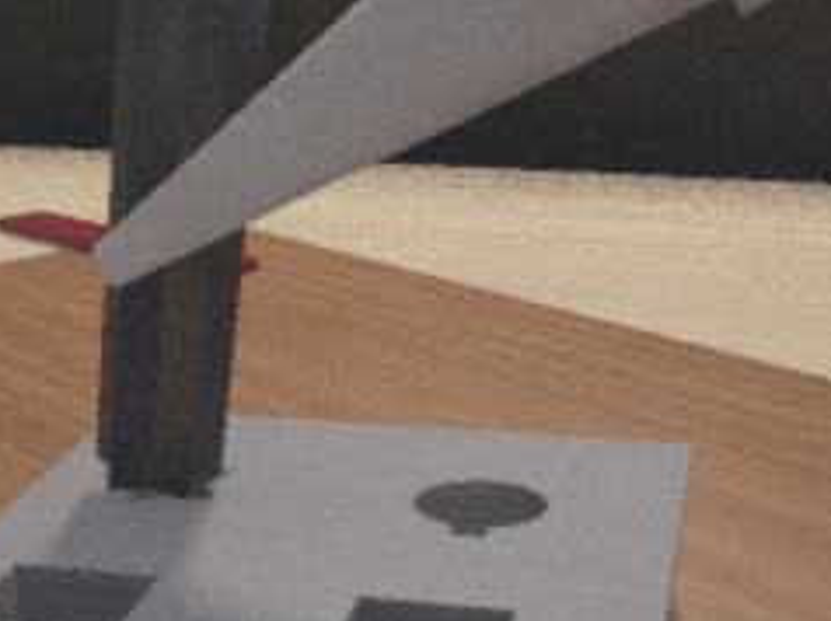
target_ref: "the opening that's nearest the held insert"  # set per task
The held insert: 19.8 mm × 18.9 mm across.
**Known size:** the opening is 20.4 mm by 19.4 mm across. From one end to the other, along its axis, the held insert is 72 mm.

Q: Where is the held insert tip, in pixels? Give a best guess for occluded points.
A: (155, 475)

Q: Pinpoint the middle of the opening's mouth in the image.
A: (168, 479)

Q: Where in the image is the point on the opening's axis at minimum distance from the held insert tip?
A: (167, 465)

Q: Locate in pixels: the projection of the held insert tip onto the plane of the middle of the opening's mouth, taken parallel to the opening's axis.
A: (156, 489)

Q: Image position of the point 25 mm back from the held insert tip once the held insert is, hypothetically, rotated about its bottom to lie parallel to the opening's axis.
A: (146, 310)

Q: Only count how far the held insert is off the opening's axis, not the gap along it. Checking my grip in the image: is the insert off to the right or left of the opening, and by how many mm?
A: Left, 2.0 mm

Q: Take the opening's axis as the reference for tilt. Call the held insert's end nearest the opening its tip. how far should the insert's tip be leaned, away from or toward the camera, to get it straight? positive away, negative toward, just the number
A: -4°

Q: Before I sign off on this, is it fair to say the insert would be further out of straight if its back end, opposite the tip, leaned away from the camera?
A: No

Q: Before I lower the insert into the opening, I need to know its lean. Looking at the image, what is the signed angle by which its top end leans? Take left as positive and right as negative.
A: -7°

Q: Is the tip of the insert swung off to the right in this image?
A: No.

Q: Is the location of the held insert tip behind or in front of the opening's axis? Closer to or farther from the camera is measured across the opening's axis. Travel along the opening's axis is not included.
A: In front

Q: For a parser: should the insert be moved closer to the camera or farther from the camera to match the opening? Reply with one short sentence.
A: It should be moved farther from the camera.

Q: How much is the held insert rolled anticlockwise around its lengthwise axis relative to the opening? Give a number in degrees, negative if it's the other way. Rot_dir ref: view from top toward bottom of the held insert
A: -7

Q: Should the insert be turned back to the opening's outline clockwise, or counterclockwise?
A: counterclockwise

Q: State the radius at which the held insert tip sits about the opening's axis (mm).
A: 4.5
